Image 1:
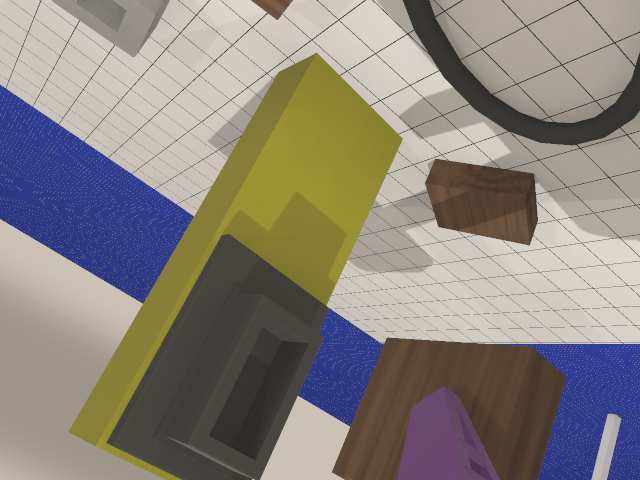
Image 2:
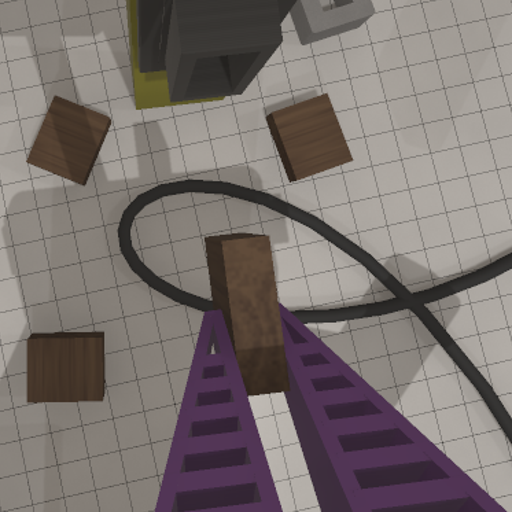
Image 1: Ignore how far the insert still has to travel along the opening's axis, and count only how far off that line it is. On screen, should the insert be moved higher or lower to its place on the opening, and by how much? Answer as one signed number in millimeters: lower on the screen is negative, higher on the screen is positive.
+1 mm
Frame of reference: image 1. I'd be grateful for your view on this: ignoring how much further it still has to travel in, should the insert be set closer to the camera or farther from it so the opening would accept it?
closer
